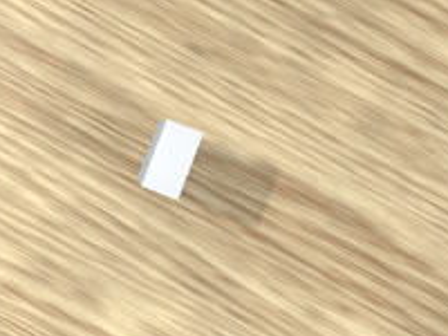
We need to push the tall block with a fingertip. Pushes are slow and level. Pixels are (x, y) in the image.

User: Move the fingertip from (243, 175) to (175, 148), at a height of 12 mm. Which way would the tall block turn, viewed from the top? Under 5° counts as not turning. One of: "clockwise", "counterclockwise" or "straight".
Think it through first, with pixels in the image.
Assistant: In the image, it goes mostly left.
The center of mass is at (167, 156).
The push's line passes above the center of mass.
Pushing left, above the center of mass, turns it counterclockwise.
Answer: counterclockwise
